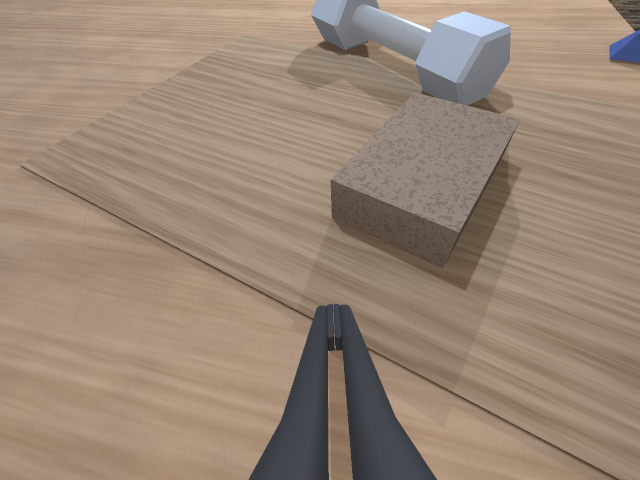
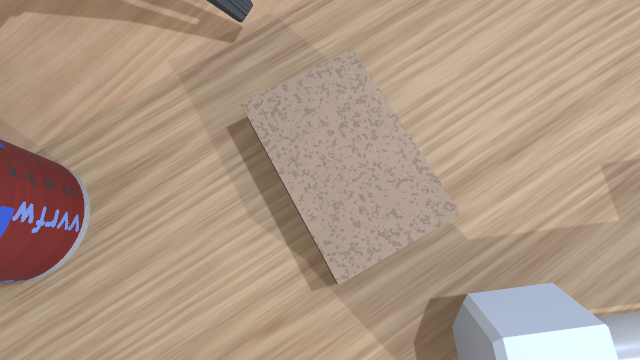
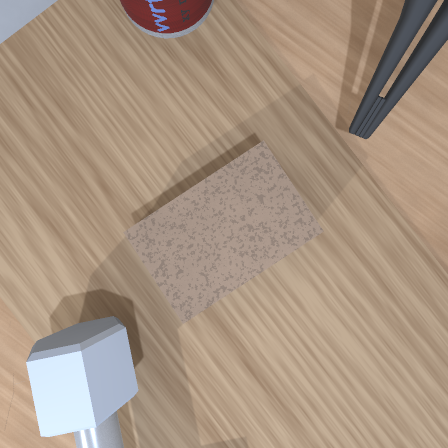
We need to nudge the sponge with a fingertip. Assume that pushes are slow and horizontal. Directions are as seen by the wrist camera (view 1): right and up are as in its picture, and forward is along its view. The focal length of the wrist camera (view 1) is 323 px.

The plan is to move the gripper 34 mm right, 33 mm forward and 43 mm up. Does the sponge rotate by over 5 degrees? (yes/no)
no

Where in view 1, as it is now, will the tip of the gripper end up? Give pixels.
(398, 208)
